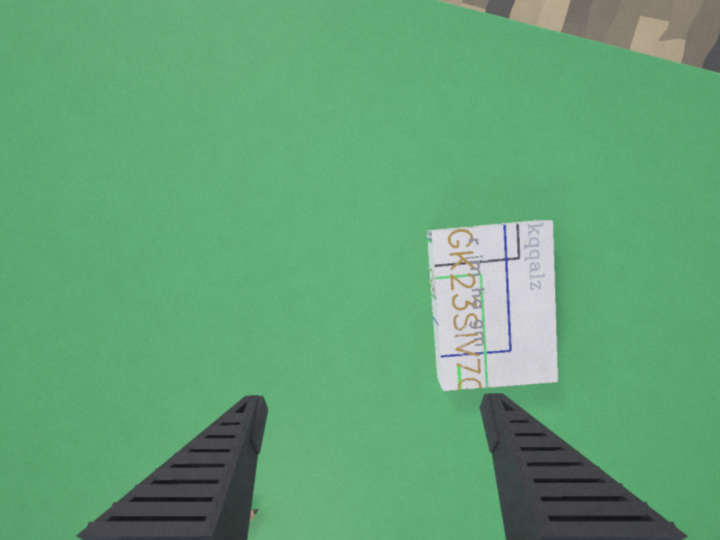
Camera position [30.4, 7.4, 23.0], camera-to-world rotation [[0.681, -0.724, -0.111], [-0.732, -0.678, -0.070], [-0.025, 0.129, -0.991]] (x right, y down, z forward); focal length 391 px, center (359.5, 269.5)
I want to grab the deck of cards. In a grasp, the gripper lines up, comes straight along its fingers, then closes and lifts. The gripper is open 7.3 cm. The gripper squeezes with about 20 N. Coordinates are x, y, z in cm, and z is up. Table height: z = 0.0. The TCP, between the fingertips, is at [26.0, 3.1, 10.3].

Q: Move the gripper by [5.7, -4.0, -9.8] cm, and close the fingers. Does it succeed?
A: Yes

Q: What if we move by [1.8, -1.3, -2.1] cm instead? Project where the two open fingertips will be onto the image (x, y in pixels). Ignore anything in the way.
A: [336, 367] and [523, 365]

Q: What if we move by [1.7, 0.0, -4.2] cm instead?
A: [316, 331] and [482, 329]

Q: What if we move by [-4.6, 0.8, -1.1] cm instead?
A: [180, 456] and [370, 455]

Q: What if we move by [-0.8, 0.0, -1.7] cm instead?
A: [265, 395] and [454, 393]
